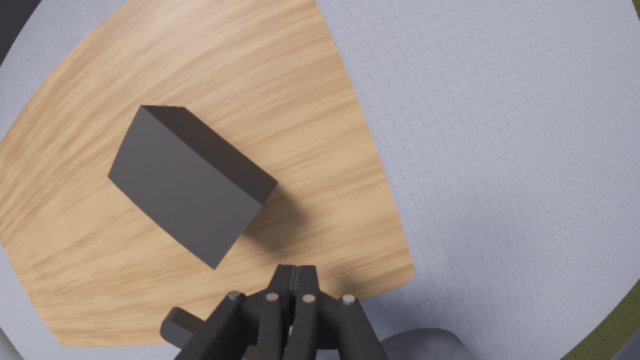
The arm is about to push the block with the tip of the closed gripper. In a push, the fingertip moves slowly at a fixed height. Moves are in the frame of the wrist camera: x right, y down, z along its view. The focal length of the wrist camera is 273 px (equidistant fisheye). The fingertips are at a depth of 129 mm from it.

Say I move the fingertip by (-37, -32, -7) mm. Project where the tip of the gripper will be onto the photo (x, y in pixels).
(217, 221)

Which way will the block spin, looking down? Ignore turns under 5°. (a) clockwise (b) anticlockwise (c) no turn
c
